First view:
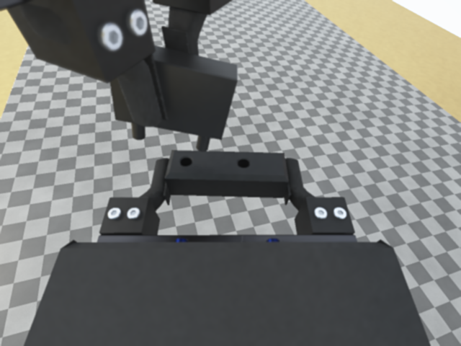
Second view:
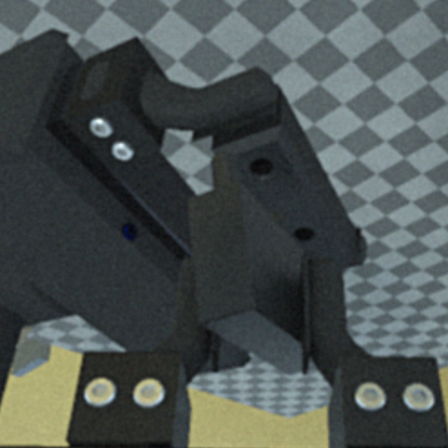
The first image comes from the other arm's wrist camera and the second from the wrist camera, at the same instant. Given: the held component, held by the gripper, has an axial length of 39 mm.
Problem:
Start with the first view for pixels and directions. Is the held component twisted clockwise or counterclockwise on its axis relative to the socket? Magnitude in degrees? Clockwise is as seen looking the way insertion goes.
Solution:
clockwise, 0.1°
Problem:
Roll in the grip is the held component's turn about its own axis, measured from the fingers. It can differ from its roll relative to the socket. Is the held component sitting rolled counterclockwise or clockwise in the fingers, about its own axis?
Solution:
counterclockwise
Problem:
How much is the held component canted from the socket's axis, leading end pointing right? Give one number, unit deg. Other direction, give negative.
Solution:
-12.7
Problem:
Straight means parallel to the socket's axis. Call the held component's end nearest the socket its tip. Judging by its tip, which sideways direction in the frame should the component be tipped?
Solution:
Right
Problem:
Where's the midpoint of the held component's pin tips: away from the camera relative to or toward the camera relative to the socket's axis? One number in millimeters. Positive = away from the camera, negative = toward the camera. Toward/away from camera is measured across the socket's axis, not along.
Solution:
4.5
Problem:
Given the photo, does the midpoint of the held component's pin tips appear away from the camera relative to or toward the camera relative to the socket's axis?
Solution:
away
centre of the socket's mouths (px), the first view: (214, 161)
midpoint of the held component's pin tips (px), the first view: (171, 142)
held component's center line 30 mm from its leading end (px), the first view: (175, 81)
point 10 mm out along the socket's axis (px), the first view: (213, 147)
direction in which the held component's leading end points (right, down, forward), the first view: [-0.22, 0.64, 0.73]
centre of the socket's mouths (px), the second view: (284, 204)
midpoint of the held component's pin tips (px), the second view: (251, 190)
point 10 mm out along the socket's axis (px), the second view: (284, 233)
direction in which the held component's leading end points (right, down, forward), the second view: [-0.13, -0.90, 0.41]
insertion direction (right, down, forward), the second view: [0.01, -0.83, 0.56]
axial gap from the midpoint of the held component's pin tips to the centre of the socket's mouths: 11.8 mm
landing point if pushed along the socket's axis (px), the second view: (253, 154)
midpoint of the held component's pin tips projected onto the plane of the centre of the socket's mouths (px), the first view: (175, 160)
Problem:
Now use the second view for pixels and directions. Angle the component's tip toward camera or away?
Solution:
away
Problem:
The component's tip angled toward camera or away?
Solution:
toward
